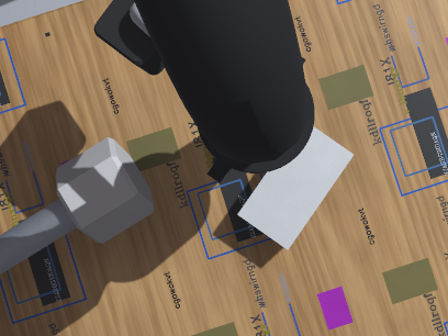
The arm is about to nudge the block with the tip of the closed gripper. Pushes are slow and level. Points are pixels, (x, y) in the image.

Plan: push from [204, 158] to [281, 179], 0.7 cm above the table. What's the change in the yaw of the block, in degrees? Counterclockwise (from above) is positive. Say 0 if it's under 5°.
0

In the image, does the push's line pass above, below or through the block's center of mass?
Through it

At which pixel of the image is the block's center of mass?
[295, 183]

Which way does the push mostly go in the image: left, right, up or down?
right
